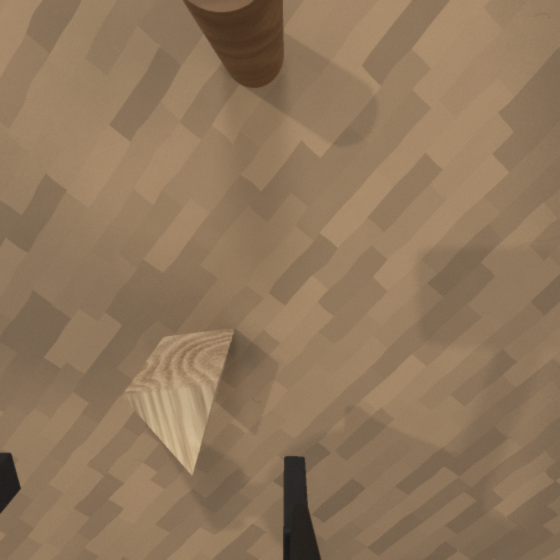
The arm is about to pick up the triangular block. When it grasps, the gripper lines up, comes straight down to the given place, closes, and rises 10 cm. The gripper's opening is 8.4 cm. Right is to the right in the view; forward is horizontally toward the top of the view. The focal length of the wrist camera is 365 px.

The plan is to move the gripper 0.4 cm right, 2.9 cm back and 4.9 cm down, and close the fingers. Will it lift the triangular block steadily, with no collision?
No.

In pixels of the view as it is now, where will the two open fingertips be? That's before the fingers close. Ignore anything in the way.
(114, 436) and (293, 438)

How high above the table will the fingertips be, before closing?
1.0 cm
